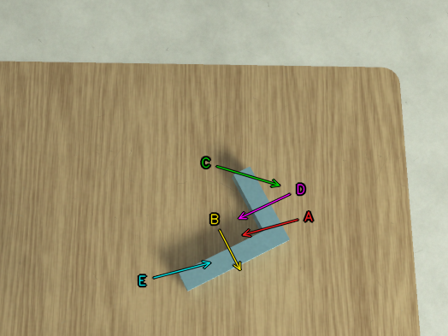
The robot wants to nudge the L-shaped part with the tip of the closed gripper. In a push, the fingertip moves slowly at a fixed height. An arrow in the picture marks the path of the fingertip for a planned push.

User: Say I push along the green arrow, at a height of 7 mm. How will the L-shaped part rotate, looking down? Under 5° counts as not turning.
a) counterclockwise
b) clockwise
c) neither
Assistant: b
